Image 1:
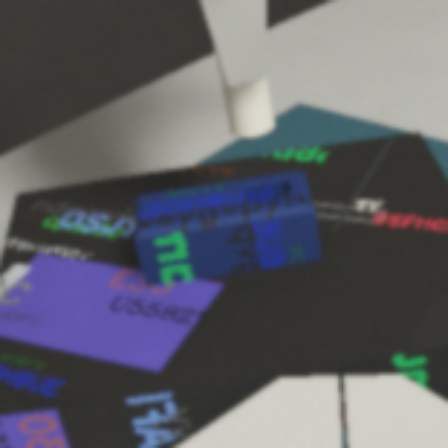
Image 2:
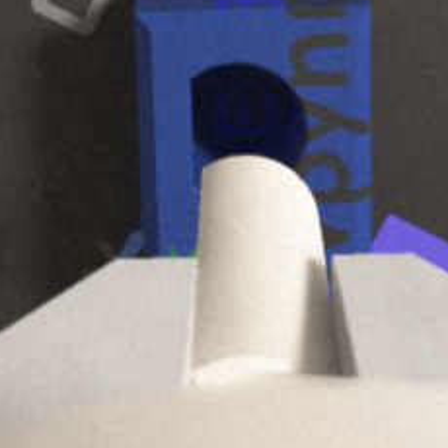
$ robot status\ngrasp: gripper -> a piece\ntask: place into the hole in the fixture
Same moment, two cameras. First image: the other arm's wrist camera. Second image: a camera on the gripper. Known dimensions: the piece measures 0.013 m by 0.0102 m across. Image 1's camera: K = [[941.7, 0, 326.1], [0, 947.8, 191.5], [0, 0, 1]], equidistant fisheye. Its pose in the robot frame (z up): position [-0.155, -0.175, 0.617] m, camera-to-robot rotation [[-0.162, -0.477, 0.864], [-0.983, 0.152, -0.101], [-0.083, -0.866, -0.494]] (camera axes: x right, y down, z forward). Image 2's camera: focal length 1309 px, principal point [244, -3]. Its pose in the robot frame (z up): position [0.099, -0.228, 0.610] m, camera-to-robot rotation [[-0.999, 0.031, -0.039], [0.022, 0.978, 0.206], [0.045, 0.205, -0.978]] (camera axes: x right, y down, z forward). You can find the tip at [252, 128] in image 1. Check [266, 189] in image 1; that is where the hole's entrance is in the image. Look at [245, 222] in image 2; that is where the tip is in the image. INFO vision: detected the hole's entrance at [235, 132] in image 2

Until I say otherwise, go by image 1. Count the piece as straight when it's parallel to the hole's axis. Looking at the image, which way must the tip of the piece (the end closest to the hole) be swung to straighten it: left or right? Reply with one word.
left

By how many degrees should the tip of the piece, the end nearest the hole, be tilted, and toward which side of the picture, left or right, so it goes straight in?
2° to the left

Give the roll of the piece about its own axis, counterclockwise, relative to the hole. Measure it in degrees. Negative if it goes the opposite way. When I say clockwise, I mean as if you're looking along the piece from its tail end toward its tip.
0

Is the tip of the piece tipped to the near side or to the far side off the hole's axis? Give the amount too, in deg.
2 degrees to the near side

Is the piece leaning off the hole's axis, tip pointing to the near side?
Yes

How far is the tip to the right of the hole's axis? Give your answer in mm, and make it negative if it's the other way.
-2
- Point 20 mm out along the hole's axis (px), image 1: [258, 130]
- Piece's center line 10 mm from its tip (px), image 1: [246, 97]
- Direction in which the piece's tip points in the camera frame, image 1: [0.13, 0.88, 0.46]
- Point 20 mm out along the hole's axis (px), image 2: [244, 200]
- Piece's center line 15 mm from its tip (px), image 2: [246, 300]
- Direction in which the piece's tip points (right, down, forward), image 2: [-0.01, -0.24, 0.97]
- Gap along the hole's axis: 21 mm
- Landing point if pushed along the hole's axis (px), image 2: [236, 148]
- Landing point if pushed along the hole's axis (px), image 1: [260, 190]
